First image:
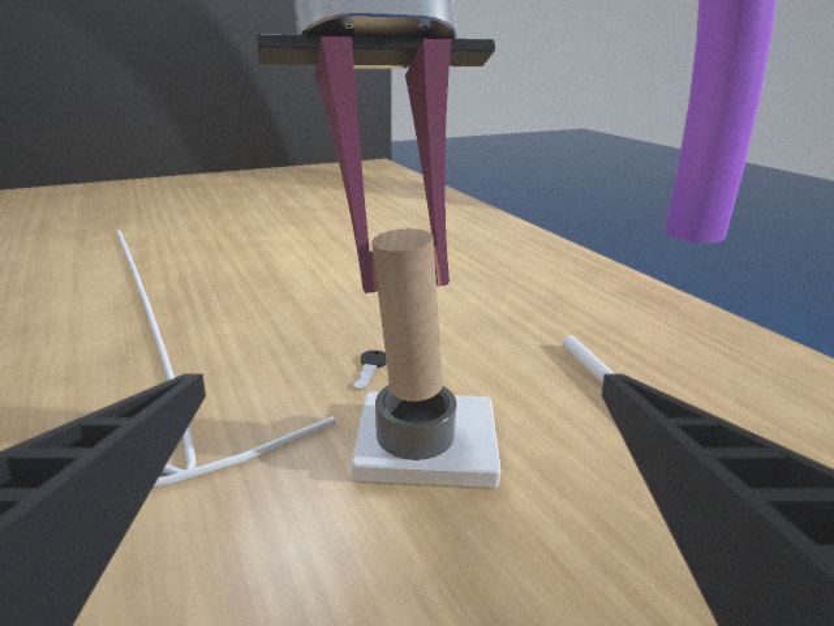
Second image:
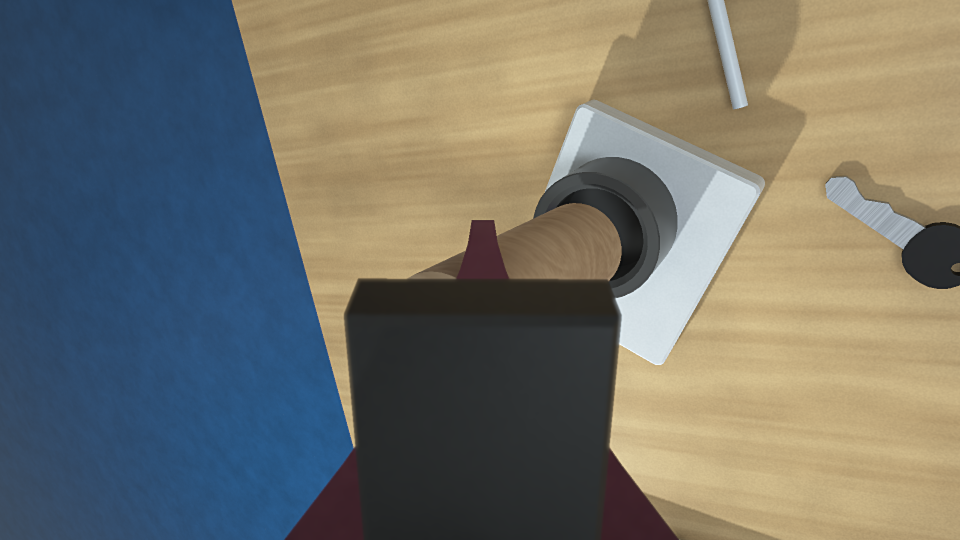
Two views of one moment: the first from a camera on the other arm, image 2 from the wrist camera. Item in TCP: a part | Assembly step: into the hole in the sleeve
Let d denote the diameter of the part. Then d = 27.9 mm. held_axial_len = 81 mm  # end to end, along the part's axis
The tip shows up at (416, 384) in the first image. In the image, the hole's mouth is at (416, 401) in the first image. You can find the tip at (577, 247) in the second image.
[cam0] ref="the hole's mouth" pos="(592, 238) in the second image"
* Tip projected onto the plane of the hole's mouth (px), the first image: (415, 402)

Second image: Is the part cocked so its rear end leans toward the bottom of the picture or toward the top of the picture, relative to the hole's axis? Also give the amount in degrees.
6 degrees up

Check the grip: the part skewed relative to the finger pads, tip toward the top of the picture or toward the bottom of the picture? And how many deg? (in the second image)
6 degrees down
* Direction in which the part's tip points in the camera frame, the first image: [0.08, 0.88, 0.47]
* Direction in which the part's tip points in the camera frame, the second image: [0.48, -0.26, 0.84]
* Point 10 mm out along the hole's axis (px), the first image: (416, 385)

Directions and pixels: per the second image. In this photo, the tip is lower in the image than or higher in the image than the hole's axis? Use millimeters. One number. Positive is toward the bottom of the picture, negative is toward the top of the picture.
-0.4
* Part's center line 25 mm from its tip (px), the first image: (412, 343)
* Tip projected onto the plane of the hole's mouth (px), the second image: (590, 236)
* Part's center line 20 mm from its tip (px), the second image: (552, 263)
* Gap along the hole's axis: 11.1 mm

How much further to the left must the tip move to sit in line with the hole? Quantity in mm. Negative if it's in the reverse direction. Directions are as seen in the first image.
-0.2

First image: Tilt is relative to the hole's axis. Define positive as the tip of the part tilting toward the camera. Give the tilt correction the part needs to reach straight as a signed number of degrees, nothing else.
2

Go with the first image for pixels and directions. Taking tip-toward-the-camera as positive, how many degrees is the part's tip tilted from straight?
-2 degrees
